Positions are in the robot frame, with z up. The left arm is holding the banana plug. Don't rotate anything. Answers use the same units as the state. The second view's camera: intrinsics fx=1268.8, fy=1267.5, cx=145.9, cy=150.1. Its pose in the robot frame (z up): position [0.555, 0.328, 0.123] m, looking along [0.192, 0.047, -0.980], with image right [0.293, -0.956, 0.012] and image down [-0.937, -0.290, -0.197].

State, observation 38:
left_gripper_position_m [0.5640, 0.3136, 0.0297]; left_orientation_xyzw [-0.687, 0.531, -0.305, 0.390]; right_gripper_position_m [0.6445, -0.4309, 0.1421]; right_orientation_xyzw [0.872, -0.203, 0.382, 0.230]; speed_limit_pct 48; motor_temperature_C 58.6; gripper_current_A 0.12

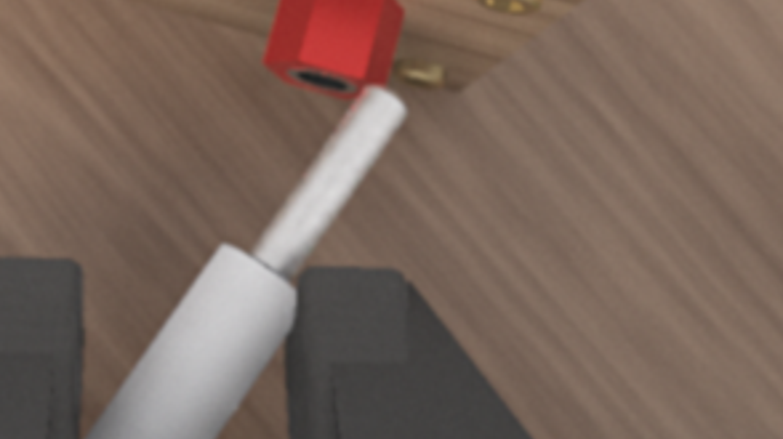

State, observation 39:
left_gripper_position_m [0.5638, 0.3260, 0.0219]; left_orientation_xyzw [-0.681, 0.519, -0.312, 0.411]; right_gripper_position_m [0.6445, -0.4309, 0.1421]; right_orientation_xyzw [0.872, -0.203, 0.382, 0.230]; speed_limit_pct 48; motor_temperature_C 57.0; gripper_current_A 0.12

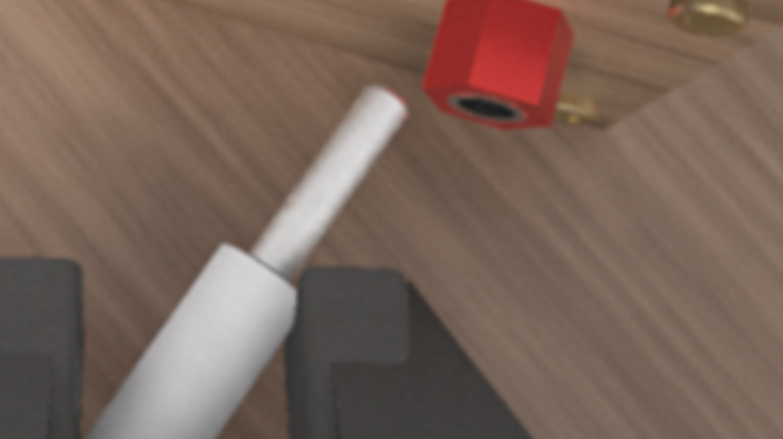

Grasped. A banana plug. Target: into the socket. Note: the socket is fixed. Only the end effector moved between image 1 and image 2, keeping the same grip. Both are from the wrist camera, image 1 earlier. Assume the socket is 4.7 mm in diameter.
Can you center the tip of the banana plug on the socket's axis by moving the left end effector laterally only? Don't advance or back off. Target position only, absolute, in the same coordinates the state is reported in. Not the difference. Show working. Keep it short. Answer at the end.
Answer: Now at [0.5638, 0.3260, 0.0219]
Move by [0.0000, -0.0079, -0.0006]
x: 0.5638 + 0.0000 = 0.5638
y: 0.3260 - 0.0079 = 0.3181
z: 0.0219 - 0.0006 = 0.0213
So: [0.5638, 0.3181, 0.0213]

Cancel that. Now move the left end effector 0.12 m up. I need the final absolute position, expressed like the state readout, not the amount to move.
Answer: [0.5638, 0.3260, 0.1419]
